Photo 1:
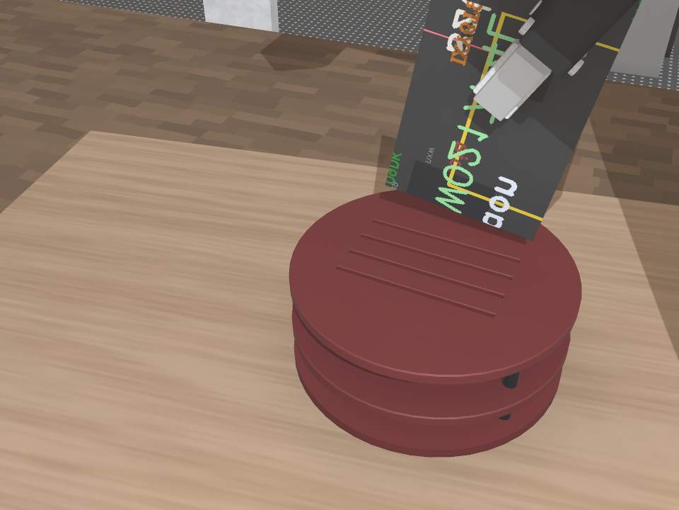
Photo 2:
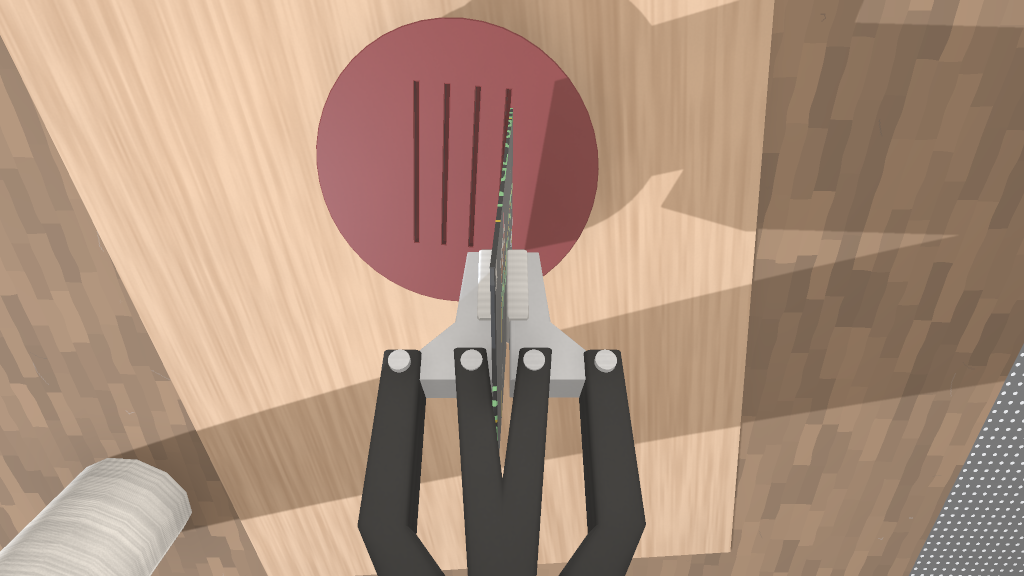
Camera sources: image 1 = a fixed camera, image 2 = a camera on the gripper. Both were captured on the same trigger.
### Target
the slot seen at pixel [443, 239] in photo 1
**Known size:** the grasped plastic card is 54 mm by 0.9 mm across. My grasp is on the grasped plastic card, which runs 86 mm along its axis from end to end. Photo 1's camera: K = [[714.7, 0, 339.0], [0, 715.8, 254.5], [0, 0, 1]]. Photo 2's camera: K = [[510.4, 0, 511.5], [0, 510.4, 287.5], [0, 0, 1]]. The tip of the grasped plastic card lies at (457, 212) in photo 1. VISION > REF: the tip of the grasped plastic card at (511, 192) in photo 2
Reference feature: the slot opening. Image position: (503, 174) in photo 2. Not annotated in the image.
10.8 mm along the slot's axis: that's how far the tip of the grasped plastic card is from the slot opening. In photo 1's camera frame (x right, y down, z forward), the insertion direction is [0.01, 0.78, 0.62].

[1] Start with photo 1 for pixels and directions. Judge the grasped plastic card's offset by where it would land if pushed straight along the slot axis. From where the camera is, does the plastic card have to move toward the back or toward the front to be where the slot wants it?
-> front
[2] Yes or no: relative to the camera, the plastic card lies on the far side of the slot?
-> Yes
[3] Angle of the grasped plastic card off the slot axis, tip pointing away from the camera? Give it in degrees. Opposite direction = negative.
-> +3
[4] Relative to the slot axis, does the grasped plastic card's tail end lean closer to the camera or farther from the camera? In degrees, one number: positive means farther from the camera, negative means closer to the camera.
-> -3
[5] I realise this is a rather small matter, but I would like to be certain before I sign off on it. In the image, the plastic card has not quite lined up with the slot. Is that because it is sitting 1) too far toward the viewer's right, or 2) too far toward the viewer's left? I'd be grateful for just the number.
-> 1
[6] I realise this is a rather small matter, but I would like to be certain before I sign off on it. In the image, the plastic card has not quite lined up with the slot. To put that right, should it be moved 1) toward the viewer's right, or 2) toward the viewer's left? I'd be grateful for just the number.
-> 2
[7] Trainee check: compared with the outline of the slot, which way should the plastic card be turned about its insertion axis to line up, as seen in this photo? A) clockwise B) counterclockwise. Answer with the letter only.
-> A
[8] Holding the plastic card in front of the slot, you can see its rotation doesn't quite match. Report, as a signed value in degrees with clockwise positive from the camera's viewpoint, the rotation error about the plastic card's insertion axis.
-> -4 degrees
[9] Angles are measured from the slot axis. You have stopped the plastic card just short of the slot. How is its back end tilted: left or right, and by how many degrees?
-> Right, 10°
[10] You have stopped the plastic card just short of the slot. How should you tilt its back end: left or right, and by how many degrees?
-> Left, 10°
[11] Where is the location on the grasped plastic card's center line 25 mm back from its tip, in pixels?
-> (478, 152)
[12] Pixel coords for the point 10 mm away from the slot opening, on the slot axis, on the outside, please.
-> (445, 216)
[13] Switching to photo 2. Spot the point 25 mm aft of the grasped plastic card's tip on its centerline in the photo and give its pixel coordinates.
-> (507, 229)
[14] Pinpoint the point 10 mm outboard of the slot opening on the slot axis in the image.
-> (502, 181)
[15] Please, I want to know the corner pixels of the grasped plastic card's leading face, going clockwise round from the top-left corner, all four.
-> (510, 112), (513, 112), (511, 258), (509, 258)
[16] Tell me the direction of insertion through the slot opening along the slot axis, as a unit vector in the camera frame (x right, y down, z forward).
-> [0.02, -0.43, 0.90]
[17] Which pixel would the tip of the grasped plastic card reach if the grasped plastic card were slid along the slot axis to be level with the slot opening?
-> (511, 184)
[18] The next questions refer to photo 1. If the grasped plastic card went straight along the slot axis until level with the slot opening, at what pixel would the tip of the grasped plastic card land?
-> (454, 237)
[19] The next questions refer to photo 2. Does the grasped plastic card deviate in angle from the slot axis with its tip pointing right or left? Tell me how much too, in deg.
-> 1° right
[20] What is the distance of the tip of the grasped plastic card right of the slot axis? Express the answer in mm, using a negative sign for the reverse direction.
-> +3
